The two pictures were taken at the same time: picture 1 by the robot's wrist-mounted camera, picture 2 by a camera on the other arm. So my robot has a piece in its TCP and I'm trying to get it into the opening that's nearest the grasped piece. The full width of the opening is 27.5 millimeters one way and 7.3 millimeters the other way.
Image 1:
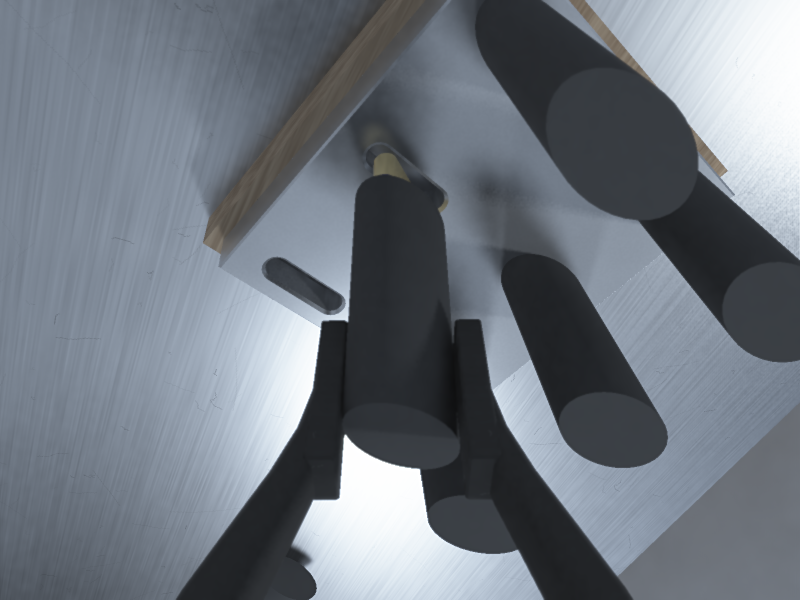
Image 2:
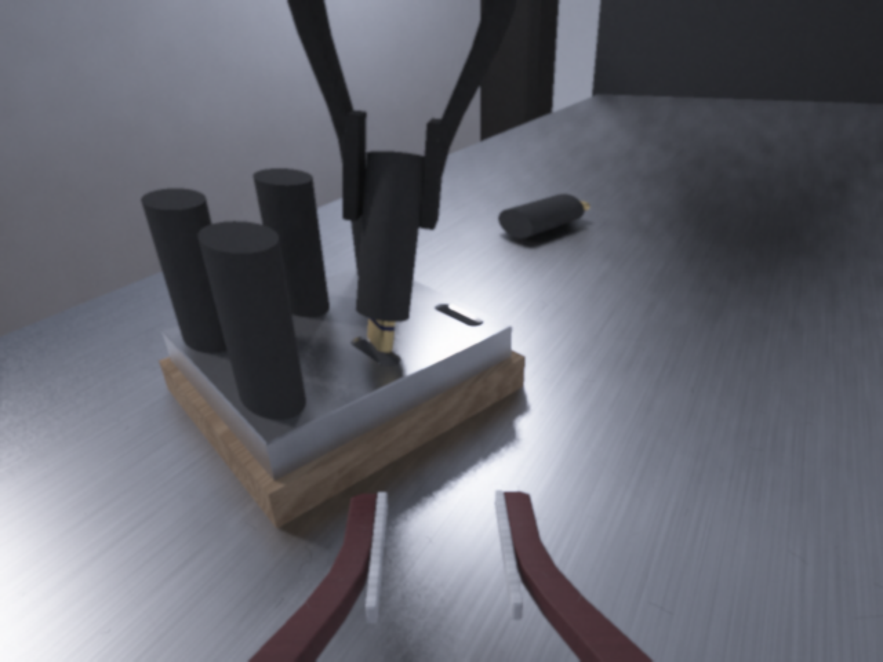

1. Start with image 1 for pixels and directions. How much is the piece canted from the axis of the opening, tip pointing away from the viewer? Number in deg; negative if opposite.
-16.4
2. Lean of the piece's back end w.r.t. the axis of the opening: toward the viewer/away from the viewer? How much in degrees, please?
Away, 16.4°
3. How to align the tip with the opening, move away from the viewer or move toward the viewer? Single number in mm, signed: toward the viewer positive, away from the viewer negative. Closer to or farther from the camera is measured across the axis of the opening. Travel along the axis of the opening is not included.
-0.7
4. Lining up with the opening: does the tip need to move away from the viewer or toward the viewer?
Away
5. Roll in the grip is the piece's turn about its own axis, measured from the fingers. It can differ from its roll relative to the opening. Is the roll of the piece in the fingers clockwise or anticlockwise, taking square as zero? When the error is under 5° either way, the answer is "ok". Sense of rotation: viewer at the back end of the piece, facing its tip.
Anticlockwise
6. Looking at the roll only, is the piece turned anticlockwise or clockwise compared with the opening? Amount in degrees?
Clockwise, 22.6°
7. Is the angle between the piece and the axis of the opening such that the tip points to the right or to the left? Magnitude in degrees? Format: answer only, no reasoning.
Right, 10.0°
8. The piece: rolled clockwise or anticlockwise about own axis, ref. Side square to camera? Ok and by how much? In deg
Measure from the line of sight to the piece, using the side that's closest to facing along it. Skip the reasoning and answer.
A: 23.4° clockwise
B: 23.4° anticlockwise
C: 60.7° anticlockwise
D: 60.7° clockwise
B
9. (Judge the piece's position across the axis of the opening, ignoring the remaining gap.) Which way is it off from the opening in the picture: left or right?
Left
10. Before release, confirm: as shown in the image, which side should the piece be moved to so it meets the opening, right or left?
Right
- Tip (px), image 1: [400, 185]
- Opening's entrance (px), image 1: [406, 180]
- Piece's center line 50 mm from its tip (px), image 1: [402, 341]
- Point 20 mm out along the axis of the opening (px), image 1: [416, 215]
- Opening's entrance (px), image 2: [375, 350]
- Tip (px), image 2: [379, 344]
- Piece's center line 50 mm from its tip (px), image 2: [390, 219]
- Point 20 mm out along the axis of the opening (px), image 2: [371, 307]
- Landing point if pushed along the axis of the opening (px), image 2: [380, 351]
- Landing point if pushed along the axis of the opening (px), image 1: [399, 179]
